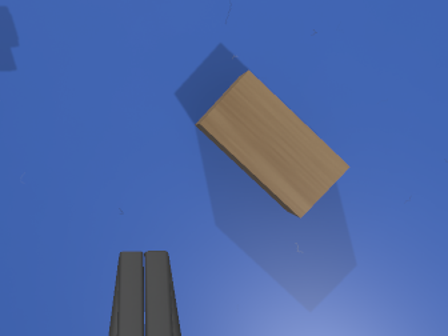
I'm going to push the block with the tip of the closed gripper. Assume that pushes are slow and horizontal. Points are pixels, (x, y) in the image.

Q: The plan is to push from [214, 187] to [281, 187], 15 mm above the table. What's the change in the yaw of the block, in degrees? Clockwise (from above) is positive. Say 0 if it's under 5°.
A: -18
